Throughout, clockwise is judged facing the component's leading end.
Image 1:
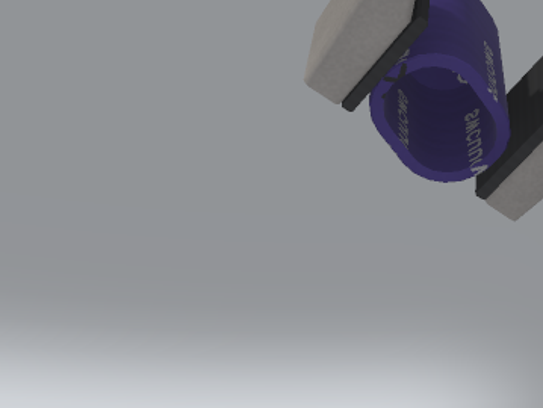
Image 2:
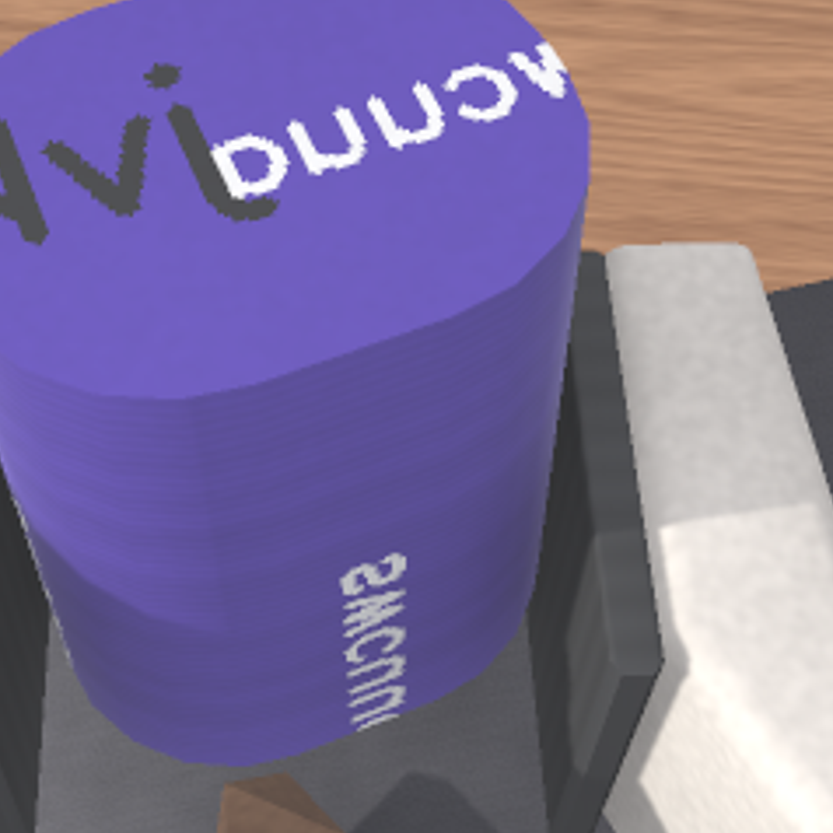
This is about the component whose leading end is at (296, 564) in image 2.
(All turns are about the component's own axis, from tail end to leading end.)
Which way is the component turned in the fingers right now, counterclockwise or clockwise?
Clockwise
